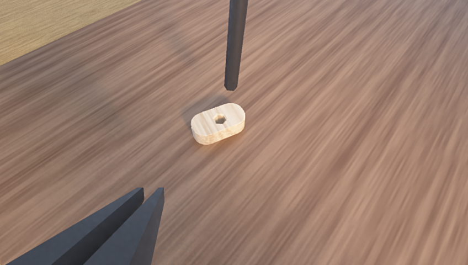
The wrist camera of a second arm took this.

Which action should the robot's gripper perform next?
Tilt the held screwdriver's top 3.4° left and 2.0° away from the camera, pivoting on its tip. Shift the held screwdriver 8.8 mm left and 4.0 mm toward the camera. Then guide it straight in.
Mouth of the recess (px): [220, 118]
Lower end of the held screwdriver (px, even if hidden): [230, 87]
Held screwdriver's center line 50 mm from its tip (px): [236, 27]
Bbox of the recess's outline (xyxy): [214, 114, 225, 123]
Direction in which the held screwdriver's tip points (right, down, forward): [-0.08, 0.55, 0.83]
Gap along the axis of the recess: 32.6 mm
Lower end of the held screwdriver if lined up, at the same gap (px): [218, 91]
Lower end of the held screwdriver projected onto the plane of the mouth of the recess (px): [230, 114]
